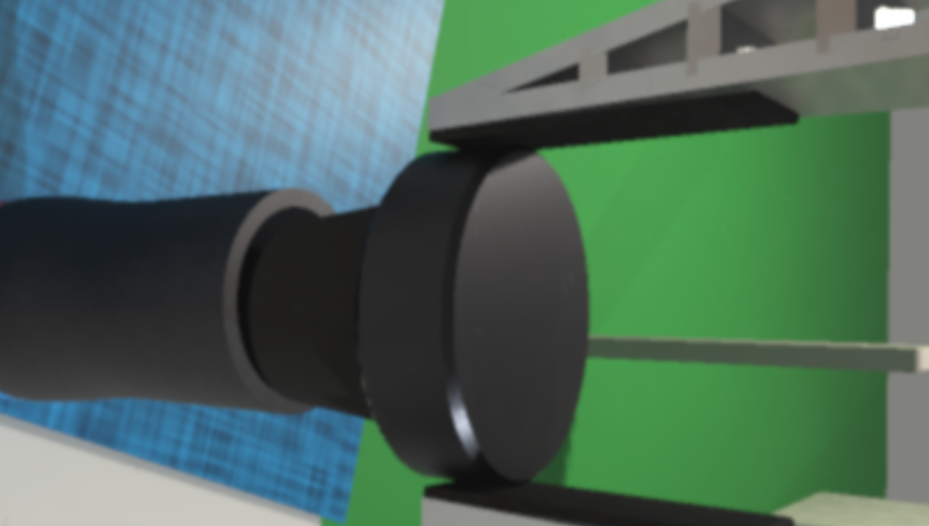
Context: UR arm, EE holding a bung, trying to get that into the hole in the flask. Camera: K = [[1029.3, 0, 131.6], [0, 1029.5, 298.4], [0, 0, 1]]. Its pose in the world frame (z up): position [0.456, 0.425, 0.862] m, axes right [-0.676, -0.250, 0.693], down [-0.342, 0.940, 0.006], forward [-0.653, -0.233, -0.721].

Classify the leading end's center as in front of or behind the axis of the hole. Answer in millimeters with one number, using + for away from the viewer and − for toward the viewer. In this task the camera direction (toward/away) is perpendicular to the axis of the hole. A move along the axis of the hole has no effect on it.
-12.2
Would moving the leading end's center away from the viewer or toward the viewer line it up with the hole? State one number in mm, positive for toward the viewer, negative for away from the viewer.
-12.2
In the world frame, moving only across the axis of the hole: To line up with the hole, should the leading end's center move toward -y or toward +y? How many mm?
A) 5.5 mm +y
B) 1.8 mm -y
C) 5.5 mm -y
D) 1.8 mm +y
C
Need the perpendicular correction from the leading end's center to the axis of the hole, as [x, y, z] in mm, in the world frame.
[-11.0, -5.5, 0.0]
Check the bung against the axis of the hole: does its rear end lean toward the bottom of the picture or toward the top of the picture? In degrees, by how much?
0°
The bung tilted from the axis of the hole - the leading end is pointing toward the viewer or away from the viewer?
Toward
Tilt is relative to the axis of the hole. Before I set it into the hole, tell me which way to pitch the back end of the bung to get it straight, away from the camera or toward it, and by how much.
Toward the camera by 3°
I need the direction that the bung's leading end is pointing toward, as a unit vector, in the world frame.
[0.04, 0.01, -1.00]
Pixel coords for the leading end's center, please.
[303, 311]
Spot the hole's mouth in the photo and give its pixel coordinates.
[298, 301]
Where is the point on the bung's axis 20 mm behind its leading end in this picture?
[430, 313]
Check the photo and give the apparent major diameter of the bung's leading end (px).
180
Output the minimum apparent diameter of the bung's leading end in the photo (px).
102
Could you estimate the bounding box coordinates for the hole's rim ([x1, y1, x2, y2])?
[236, 206, 352, 395]
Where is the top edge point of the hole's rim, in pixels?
[299, 206]
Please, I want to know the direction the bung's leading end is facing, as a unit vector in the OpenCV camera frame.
[-0.72, -0.01, 0.69]
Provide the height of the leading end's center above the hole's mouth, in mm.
10.3
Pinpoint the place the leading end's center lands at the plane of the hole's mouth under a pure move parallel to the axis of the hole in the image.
[249, 310]
